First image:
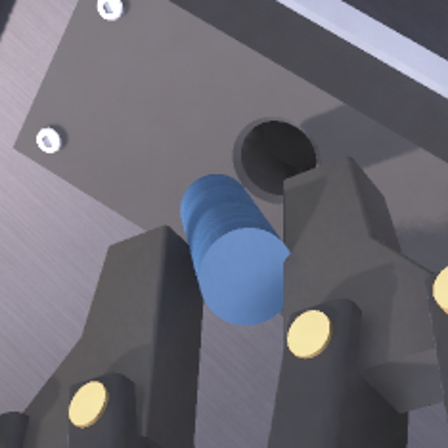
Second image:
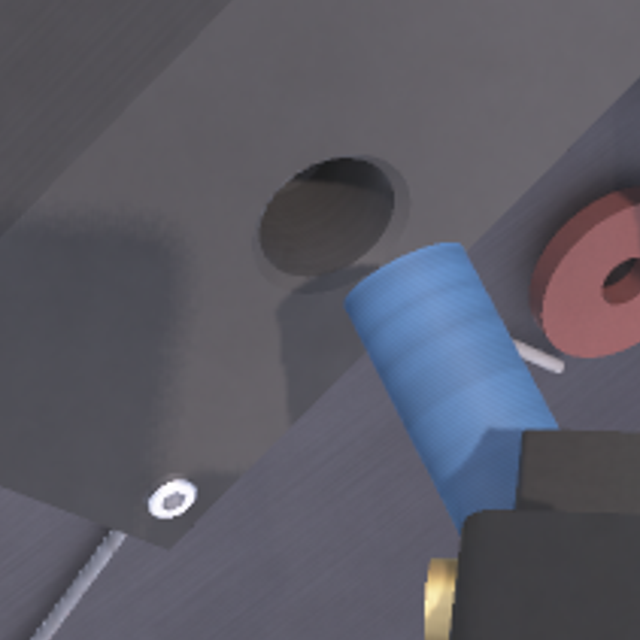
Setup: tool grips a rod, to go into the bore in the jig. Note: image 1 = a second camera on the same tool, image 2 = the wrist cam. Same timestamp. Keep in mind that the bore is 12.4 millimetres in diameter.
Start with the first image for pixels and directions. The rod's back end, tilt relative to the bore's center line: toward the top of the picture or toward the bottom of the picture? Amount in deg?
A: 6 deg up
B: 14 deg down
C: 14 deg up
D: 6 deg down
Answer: C

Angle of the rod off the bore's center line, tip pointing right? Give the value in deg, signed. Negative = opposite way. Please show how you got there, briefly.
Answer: Tip at (215, 209)
30 mm back along its center line: (237, 254)
If it were straight, that would be at (131, 312)
The difference has a component of 97.5 px right
At about 8.19 px/mm, that's 97.5 / 8.19 = 11.9 mm
Its back end leans asin(11.9 / 30) = 23° that way, so its tip points left
Final answer: -23

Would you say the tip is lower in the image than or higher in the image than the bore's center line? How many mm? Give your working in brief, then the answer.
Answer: Tip at (215, 209), bore at (276, 160)
Gap along the axis ≈ 14.5 mm
Pushed straight in, it lands at (245, 172)
Its miss has a component of 14.8 px toward the bottom of the picture
Scale that way ≈ 6.01 px/mm
Offset = 14.8 / 6.01 = 2.5 mm
Final answer: Lower, 2.5 mm
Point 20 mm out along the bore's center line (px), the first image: (237, 212)
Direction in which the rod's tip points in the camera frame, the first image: [-0.15, 0.04, 0.99]
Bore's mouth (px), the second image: (333, 225)
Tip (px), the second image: (404, 277)
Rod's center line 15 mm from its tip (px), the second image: (492, 447)
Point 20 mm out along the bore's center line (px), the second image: (438, 372)
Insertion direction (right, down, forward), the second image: [-0.53, -0.56, 0.63]
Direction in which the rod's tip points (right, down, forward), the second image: [-0.48, -0.84, 0.25]
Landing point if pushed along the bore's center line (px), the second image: (328, 174)

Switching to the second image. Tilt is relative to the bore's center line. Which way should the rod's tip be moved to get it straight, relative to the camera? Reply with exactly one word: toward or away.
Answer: away

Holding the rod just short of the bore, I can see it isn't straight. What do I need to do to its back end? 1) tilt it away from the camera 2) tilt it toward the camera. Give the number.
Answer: 2
